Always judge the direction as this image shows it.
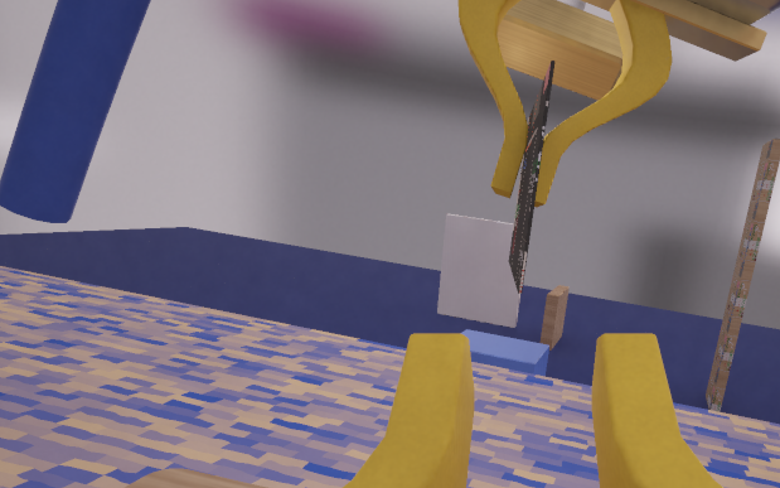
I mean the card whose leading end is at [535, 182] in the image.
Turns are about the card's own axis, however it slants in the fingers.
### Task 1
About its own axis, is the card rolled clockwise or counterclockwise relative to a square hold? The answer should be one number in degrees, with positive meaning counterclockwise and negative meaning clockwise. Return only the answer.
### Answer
10
